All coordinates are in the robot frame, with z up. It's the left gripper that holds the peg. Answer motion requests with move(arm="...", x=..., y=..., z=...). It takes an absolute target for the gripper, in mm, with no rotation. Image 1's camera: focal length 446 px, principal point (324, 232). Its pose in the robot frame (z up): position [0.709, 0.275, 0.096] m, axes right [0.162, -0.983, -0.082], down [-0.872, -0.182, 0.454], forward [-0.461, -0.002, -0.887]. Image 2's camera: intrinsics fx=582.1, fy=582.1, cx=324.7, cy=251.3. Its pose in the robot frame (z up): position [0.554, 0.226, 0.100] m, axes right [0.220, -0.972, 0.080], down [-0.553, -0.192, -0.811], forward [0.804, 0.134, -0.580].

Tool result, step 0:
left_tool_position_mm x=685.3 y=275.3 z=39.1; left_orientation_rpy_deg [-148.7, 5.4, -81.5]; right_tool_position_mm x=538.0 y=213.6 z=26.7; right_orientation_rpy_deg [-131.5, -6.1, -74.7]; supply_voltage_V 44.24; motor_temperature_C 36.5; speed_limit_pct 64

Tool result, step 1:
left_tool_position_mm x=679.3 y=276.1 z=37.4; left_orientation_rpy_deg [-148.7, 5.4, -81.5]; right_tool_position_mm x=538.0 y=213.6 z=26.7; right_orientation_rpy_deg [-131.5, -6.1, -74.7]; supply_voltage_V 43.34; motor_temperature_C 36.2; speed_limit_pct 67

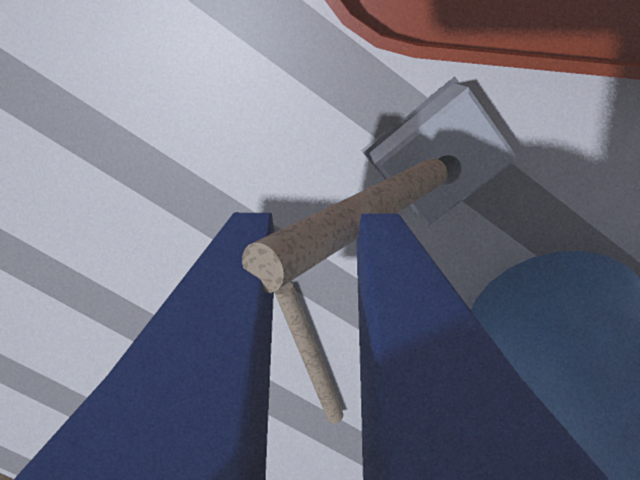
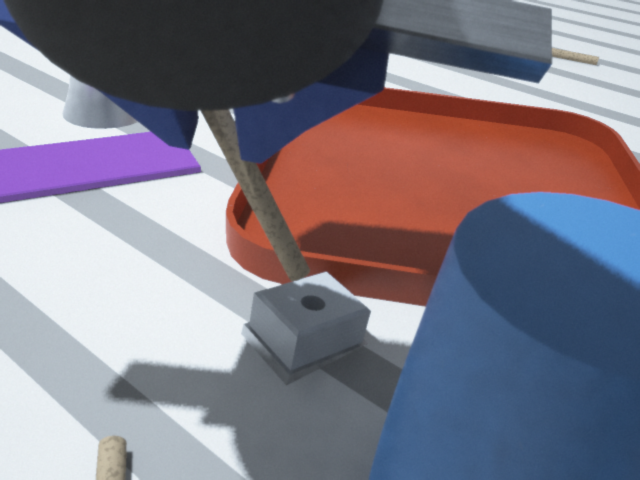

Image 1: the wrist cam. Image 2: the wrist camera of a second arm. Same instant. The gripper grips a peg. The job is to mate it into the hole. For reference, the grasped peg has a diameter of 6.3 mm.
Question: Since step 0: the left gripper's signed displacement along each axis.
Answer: x=-6.0 y=0.8 z=-1.7
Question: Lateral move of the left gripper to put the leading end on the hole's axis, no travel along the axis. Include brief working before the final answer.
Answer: Now at x=679.3 y=276.1 z=37.4
Move by x=-0.6 y=-5.4 z=-0.4
x: 679.3 - 0.6 = 678.7
y: 276.1 - 5.4 = 270.7
z: 37.4 - 0.4 = 37.0
Answer: move(arm="left", x=678.7, y=270.7, z=37.0)
